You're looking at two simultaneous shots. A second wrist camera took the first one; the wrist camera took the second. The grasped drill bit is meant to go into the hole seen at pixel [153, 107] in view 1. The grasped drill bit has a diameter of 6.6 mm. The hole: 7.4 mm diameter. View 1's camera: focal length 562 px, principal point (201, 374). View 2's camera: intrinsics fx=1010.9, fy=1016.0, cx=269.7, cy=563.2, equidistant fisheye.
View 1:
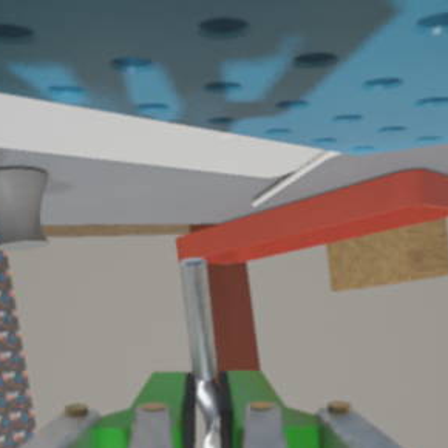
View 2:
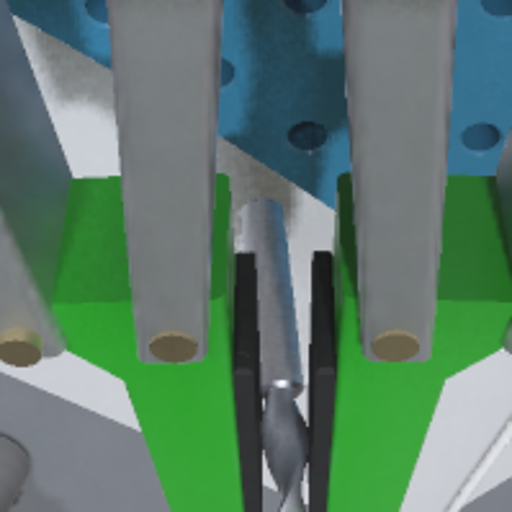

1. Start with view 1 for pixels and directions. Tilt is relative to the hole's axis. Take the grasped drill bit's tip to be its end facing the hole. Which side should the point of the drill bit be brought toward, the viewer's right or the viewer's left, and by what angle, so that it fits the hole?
The viewer's right, 6°

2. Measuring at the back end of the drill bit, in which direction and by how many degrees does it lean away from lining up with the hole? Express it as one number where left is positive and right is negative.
-6°

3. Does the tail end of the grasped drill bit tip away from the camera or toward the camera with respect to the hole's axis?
Away

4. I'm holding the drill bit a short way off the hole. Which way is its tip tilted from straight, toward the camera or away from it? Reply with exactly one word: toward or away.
toward

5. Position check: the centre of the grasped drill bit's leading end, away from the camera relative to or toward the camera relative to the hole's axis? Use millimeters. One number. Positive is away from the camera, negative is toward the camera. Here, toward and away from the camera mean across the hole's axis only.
-3

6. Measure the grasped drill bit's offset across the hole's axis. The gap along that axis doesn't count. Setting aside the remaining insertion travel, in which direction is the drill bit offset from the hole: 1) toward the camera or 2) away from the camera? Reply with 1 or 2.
1

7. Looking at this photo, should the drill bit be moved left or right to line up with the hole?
It should be moved left.

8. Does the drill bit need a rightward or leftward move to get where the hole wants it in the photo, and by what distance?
Leftward, 8 mm
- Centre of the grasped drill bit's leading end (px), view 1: (192, 259)
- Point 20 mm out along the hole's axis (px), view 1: (155, 197)
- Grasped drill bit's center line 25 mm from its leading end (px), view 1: (203, 355)
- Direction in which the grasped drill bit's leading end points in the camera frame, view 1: [-0.11, -0.92, -0.37]
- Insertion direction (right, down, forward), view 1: [-0.01, -0.97, -0.23]
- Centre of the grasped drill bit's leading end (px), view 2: (261, 207)
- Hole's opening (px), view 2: (213, 75)
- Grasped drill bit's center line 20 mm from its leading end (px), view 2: (273, 324)
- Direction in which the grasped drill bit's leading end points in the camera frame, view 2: [-0.09, -0.97, 0.24]
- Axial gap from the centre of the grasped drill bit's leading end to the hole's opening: 35 mm
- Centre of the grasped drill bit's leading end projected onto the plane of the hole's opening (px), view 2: (263, 62)
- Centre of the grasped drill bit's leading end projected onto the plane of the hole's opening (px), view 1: (189, 104)
